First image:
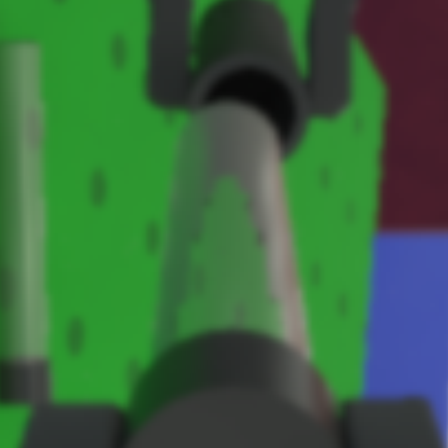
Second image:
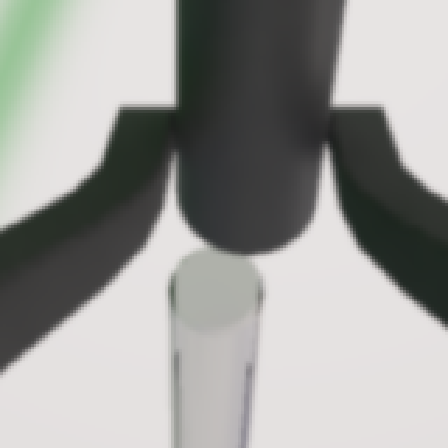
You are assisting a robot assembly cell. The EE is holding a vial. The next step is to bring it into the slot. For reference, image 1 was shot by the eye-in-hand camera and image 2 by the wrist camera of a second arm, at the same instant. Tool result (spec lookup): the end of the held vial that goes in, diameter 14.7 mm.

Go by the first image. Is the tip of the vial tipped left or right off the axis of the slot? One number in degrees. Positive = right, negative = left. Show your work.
Tip at [226, 151]
50 mm back along its center line: [228, 257]
If it were straight, that would be at [228, 257]
The difference has a component of 0.0 px left
At about 9.01 px/mm, that's 0.0 / 9.01 = 0.0 mm
Its rear end leans asin(0.0 / 50) = 0° that way
Answer: 0

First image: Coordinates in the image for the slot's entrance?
[249, 113]

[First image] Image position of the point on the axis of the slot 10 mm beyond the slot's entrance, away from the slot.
[250, 127]

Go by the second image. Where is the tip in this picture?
[216, 285]

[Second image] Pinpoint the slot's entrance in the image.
[247, 190]

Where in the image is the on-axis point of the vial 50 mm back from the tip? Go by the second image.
[210, 432]

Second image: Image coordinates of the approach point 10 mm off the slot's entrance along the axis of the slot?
[244, 232]

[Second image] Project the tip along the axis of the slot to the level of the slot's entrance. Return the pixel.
[220, 187]

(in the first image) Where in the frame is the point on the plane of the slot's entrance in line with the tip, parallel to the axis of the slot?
[226, 114]
